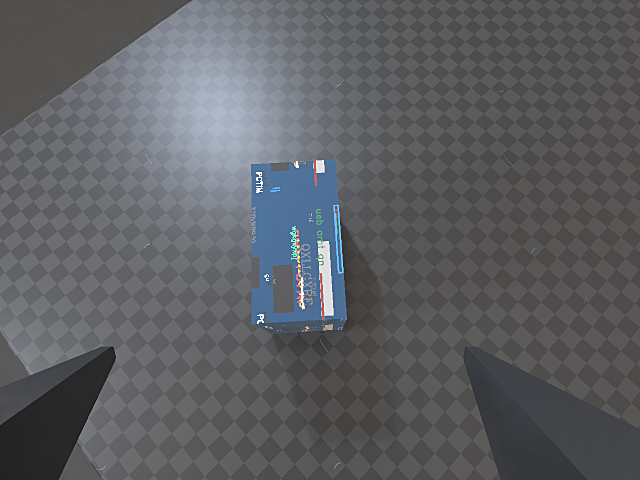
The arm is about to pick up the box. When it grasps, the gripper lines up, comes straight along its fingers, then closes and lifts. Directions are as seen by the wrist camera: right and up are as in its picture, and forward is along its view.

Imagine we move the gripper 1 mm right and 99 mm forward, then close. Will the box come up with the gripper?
Yes

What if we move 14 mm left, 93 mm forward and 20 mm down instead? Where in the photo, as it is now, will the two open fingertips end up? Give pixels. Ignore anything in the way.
(184, 340) and (365, 340)

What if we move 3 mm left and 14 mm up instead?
(104, 295) and (453, 295)

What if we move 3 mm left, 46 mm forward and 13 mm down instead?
(172, 352) and (410, 353)
